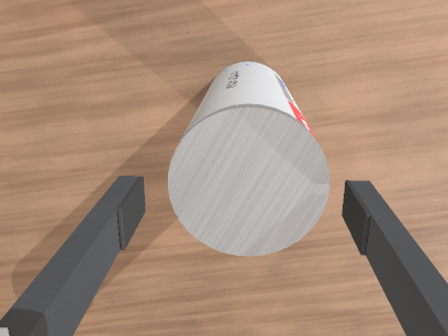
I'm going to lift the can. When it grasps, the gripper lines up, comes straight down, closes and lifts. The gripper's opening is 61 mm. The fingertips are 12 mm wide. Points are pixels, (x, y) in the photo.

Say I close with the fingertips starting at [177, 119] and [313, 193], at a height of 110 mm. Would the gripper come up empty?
No.
